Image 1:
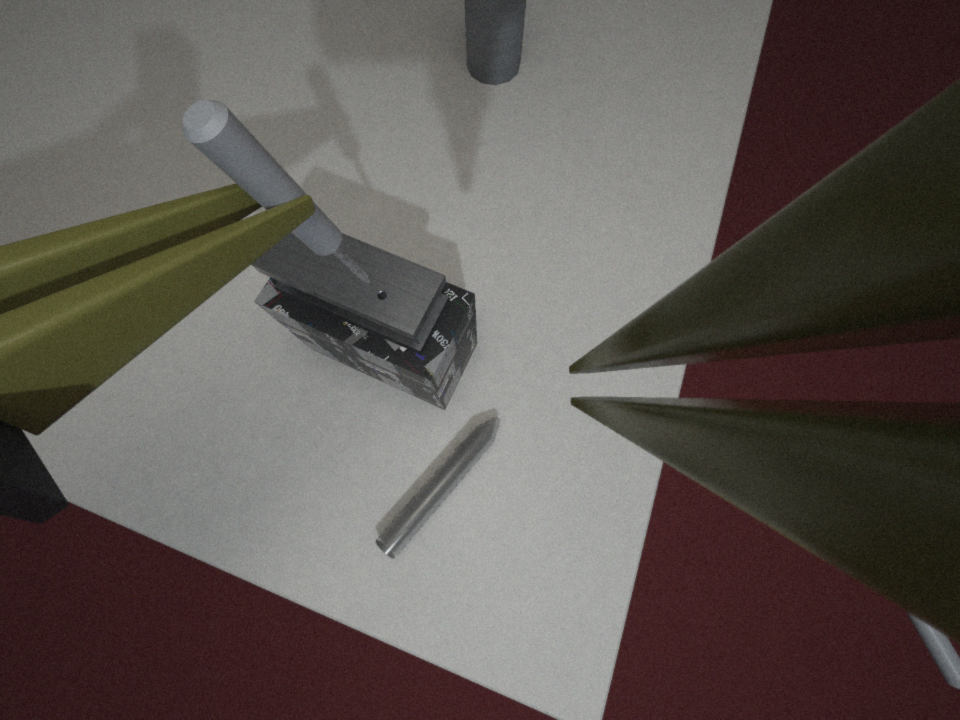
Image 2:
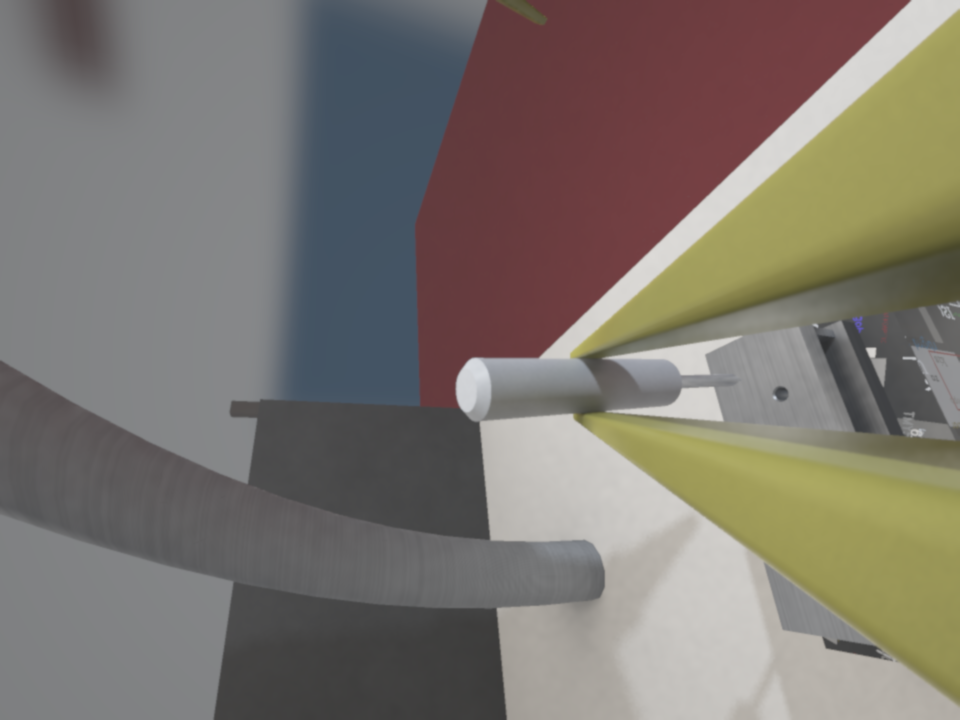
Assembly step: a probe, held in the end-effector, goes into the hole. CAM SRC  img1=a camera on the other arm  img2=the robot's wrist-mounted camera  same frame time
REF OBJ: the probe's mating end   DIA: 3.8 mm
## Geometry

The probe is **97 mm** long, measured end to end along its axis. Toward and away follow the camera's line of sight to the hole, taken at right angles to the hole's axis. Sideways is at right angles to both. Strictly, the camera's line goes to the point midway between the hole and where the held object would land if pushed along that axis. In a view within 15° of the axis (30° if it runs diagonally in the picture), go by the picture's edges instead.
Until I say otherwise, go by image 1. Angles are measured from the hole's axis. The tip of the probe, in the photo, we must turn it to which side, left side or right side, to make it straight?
left
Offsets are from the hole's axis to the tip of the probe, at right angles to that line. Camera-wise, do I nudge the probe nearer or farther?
farther
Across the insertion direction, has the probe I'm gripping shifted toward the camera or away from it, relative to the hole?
It has shifted toward the camera.
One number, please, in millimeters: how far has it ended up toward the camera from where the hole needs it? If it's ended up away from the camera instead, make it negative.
+4.2 mm
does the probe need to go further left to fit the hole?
no
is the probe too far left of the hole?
yes
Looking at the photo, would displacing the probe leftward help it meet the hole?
No
